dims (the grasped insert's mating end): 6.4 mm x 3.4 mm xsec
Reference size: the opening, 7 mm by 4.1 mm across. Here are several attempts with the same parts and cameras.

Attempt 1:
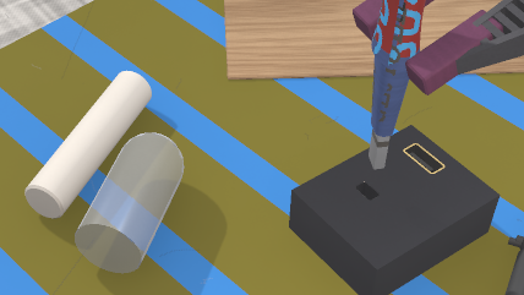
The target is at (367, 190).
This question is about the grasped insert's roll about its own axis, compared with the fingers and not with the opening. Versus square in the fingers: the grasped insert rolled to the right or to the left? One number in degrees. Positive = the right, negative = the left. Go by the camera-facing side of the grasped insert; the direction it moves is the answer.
-18

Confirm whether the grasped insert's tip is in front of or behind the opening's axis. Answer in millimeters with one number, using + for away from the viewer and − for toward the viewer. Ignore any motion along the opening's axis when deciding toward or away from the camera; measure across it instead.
1.2

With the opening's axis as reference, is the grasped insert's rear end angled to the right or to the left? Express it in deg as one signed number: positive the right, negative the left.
0

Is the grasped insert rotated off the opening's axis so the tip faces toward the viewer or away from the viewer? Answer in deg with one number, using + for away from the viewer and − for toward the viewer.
0

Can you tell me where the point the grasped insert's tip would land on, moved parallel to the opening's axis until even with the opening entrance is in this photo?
(371, 188)

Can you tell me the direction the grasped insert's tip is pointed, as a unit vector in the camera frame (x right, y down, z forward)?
[0.01, 0.62, 0.78]

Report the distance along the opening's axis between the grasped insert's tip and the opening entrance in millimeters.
11.3 mm

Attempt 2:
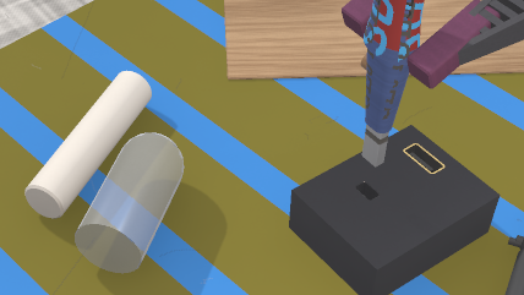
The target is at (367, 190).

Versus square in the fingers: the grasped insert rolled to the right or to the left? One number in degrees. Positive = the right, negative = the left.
0

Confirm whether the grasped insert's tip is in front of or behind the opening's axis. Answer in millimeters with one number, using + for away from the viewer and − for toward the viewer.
0.0

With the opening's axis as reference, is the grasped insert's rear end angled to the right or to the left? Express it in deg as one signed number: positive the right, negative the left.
0

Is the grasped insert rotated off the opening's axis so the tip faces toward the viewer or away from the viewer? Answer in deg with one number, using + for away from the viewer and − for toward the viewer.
0

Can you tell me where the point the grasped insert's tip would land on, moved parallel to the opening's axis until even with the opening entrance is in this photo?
(367, 190)

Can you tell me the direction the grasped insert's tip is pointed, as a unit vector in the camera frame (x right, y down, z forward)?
[0.01, 0.62, 0.78]

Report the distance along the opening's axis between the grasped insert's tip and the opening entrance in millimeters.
13.3 mm

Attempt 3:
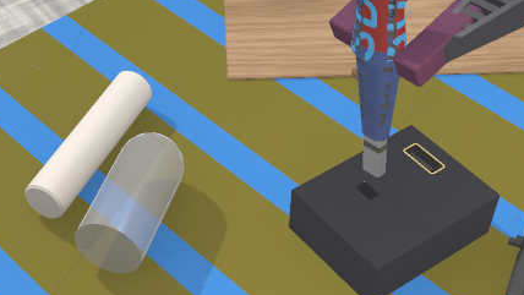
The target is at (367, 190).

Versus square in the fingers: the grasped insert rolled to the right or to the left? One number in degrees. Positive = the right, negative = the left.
4

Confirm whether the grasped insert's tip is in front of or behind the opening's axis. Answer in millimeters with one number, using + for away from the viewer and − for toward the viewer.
-1.3

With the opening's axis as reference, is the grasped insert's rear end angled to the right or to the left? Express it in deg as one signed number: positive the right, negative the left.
-6

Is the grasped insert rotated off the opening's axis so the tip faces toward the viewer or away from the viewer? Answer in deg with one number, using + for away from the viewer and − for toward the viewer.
-5

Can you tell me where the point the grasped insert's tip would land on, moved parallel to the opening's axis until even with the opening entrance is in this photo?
(370, 194)

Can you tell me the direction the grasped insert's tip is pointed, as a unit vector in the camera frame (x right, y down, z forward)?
[0.09, 0.70, 0.71]

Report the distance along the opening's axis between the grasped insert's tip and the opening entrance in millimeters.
9.8 mm

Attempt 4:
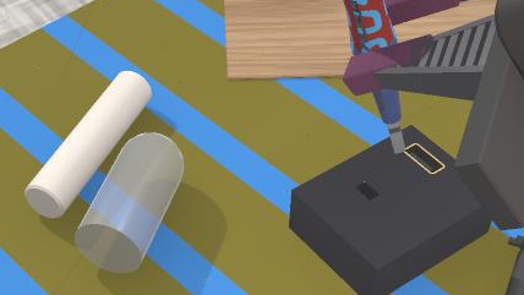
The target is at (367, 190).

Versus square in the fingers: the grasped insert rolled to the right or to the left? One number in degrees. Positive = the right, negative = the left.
26

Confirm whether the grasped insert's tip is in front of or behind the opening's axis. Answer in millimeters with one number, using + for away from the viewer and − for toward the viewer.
7.7

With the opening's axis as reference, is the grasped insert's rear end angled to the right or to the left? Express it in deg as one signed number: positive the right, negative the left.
-16

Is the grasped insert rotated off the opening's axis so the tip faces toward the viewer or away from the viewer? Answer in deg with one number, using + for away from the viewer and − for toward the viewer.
7

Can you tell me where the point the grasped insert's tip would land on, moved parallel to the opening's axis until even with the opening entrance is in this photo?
(392, 176)

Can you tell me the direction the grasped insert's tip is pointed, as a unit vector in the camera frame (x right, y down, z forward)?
[0.31, 0.55, 0.78]

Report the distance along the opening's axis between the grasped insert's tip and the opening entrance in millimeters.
13.1 mm

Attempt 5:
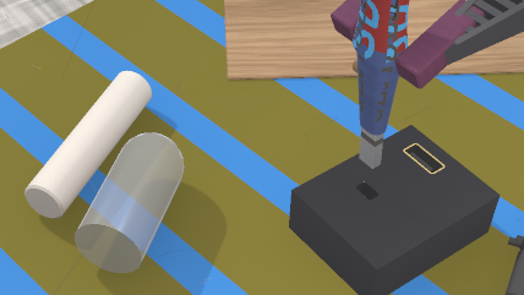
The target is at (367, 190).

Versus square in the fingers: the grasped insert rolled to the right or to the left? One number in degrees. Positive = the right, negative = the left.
0

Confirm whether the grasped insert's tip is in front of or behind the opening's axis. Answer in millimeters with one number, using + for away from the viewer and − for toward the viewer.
2.4

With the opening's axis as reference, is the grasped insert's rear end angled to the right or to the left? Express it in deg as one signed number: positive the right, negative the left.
-3

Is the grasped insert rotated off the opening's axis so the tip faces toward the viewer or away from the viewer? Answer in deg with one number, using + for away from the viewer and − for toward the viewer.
0

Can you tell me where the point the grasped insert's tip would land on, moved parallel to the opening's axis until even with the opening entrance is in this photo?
(365, 184)

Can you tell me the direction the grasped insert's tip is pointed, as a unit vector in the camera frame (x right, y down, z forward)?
[0.06, 0.64, 0.77]

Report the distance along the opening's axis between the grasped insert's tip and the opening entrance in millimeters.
9.9 mm

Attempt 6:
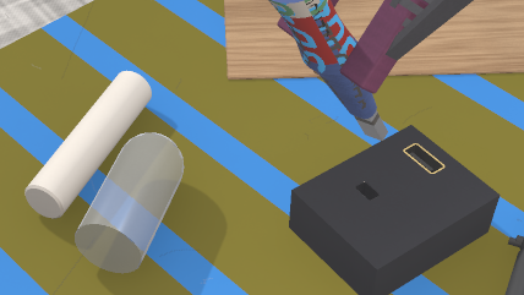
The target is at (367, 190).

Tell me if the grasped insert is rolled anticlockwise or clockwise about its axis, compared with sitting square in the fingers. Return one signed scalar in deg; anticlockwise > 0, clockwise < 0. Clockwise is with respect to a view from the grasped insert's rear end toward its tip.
16

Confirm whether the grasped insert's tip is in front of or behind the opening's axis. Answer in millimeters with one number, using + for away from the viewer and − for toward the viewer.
-0.1

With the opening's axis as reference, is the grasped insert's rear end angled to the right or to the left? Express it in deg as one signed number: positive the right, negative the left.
-21

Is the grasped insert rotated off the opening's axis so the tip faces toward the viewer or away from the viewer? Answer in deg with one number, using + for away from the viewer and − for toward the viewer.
20

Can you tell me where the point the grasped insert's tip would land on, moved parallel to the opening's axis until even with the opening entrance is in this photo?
(367, 190)

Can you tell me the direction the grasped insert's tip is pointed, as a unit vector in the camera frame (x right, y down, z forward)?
[0.42, 0.37, 0.83]

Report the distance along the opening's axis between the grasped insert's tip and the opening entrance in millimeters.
23.6 mm

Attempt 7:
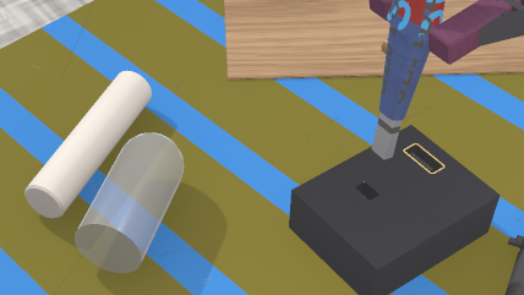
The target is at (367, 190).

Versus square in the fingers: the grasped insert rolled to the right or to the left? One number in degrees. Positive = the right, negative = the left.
0

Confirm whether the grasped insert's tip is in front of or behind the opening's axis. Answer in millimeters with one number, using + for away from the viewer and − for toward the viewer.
2.5

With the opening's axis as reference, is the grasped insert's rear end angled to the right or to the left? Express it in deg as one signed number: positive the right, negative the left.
4

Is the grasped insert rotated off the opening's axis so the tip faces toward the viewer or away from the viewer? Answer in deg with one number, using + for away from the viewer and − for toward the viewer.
-11

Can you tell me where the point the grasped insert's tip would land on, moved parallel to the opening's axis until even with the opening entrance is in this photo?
(376, 185)

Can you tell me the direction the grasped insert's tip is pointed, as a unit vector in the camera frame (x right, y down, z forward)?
[-0.09, 0.75, 0.66]

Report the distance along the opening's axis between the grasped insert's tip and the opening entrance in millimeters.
13.8 mm

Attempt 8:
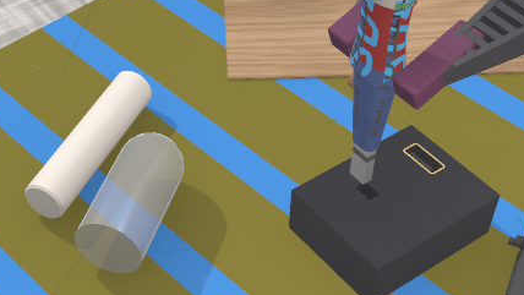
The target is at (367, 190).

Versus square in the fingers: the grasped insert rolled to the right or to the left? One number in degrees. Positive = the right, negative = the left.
0

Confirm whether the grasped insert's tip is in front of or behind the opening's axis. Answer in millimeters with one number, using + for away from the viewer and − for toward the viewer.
-3.5

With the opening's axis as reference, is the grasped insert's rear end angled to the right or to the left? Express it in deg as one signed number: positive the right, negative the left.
0

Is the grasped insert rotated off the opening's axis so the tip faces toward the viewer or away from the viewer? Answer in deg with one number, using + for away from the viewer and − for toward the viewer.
0

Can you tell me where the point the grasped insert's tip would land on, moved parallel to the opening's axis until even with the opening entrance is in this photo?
(357, 197)

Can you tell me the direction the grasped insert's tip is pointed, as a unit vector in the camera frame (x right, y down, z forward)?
[0.01, 0.62, 0.78]

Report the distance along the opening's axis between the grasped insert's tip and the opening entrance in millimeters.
9.0 mm
